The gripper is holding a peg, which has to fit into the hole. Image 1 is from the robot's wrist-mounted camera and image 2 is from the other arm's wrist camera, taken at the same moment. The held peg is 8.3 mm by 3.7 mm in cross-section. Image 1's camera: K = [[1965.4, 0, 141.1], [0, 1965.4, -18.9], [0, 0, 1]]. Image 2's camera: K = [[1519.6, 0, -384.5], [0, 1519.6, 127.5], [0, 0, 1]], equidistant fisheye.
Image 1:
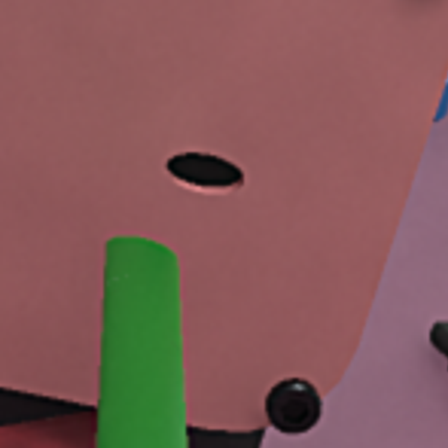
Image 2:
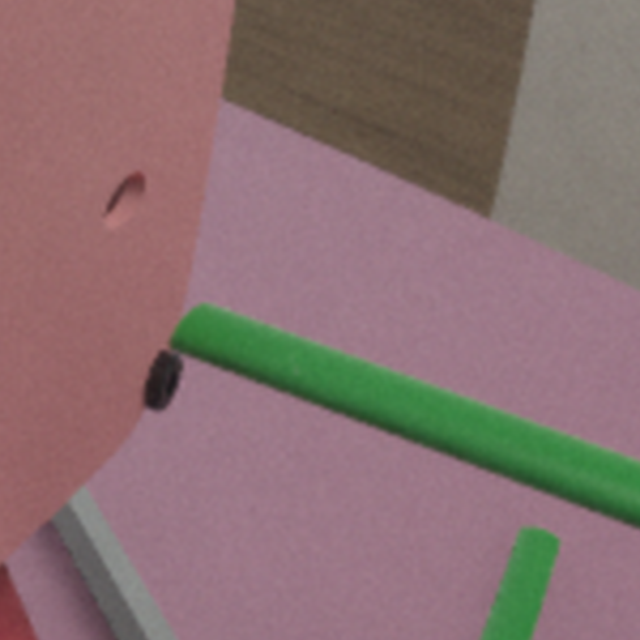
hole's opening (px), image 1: (205, 173)
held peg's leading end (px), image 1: (141, 253)
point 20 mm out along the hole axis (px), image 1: (227, 246)
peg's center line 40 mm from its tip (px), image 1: (142, 432)
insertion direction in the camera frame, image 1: [-0.09, -0.29, 0.95]
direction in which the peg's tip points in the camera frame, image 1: [0.00, -0.27, 0.96]
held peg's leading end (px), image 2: (190, 326)
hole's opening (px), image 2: (126, 199)
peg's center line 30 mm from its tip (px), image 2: (514, 447)
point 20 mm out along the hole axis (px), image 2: (334, 260)
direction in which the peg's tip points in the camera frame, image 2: [-0.69, -0.26, 0.68]
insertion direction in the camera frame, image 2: [-0.75, -0.24, 0.62]
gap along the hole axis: 10.2 mm
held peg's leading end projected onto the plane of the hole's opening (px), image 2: (85, 292)
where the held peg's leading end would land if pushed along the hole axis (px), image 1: (134, 216)
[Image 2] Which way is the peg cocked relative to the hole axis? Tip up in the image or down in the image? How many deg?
up, 2°
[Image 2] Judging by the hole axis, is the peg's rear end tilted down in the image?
yes
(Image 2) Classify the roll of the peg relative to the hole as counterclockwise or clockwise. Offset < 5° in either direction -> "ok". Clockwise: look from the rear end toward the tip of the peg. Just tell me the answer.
ok
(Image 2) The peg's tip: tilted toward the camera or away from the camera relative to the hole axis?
away
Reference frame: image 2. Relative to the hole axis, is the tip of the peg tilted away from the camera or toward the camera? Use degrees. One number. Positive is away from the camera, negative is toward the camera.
5
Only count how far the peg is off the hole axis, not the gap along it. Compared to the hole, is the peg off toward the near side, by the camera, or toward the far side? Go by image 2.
Toward the near side, 3.2 mm.
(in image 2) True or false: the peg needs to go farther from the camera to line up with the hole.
True
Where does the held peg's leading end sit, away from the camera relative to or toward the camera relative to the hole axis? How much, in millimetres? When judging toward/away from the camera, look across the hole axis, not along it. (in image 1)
away, 2.9 mm
